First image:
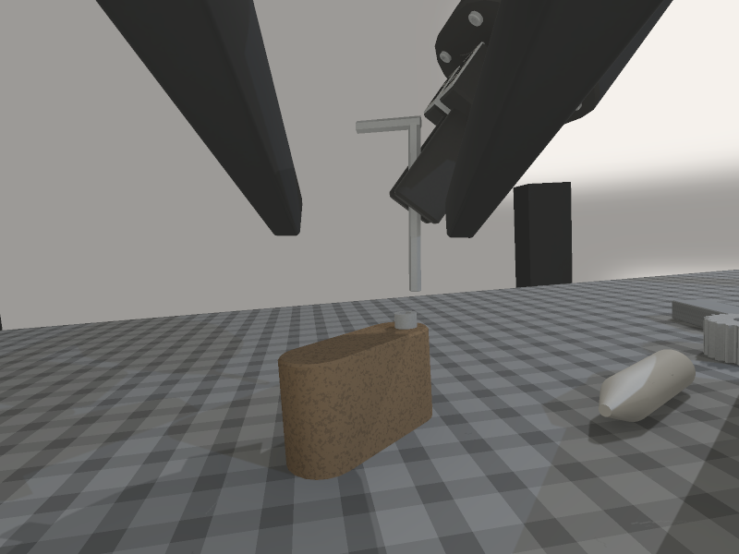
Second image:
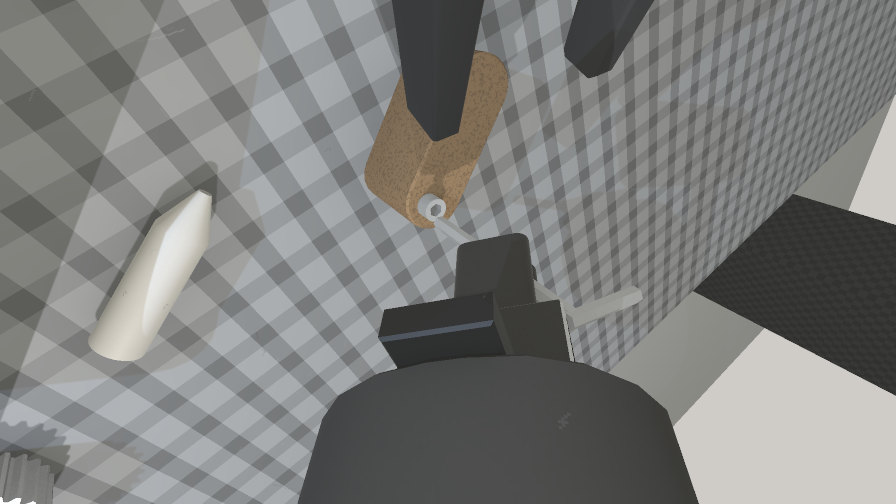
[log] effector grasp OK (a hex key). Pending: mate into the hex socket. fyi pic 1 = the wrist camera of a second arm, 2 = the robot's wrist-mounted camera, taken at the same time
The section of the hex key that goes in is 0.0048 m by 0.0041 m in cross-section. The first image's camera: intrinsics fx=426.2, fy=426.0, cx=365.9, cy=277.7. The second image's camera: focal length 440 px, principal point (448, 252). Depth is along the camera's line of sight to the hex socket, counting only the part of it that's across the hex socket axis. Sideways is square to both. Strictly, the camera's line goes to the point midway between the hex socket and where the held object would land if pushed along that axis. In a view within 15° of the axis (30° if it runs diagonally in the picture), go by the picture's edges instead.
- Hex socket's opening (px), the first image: (405, 312)
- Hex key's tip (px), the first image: (415, 291)
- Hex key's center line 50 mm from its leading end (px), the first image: (414, 161)
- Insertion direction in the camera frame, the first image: [0.06, 0.99, 0.10]
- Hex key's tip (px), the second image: (438, 222)
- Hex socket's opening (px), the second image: (435, 210)
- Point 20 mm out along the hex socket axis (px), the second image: (468, 232)
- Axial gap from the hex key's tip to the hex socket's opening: 8.6 mm
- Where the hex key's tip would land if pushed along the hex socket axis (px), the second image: (425, 212)
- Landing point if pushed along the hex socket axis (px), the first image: (416, 312)

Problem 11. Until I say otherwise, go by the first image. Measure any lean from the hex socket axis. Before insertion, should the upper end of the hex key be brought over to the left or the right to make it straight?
left

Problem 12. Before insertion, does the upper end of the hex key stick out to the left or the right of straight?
right

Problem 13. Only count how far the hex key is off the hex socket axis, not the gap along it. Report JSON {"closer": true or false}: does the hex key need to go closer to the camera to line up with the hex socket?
{"closer": false}

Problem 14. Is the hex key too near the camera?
Yes

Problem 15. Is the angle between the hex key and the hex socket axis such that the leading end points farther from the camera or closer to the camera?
Farther

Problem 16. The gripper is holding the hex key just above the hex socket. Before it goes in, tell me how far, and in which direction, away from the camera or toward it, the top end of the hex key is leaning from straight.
2.4 degrees, toward the camera

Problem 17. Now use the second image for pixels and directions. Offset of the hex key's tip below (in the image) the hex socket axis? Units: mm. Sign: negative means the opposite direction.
2.9

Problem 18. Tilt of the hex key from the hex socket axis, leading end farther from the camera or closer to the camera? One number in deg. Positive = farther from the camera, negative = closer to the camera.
3.5

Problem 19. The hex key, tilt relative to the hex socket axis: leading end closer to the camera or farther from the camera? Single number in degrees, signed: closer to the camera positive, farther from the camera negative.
-3.5
